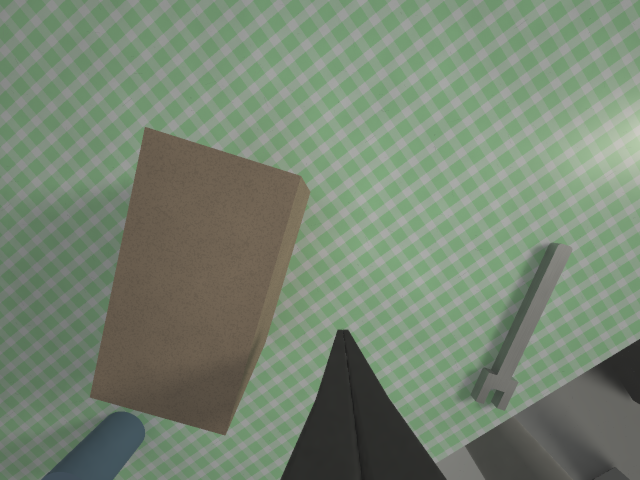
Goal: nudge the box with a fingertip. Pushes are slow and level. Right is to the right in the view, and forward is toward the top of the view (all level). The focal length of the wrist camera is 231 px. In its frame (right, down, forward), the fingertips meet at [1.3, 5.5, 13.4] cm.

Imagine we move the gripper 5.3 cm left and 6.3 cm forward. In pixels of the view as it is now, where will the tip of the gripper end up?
[247, 226]

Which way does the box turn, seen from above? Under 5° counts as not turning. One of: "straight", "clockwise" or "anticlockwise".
anticlockwise
